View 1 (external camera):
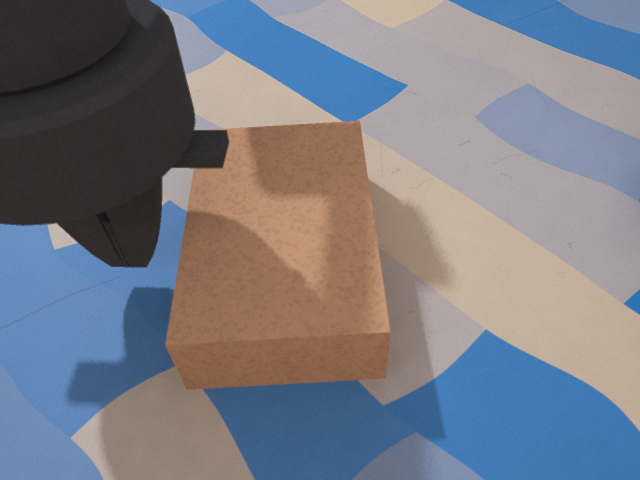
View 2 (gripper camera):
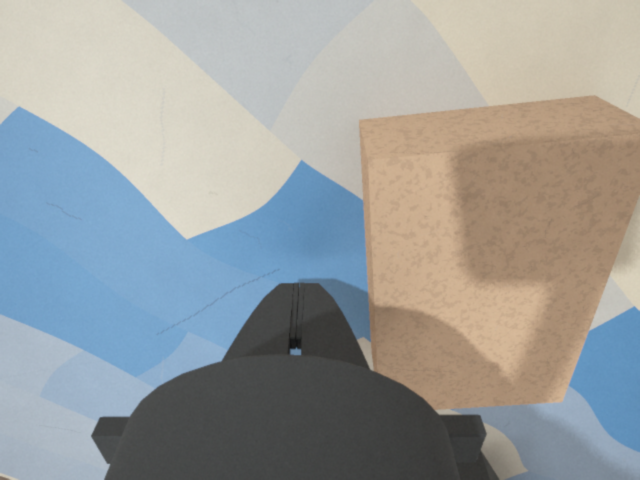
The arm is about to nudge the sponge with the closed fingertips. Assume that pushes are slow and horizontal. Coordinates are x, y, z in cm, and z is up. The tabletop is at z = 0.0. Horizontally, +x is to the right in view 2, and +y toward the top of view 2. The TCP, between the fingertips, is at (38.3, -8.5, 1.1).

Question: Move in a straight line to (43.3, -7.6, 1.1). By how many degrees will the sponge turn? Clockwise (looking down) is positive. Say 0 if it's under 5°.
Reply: 0

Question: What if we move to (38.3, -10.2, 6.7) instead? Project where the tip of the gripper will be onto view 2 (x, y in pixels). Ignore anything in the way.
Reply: (293, 463)

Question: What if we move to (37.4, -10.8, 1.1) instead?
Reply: (279, 332)

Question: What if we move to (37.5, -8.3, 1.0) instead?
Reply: (278, 283)

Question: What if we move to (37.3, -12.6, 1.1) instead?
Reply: (279, 360)
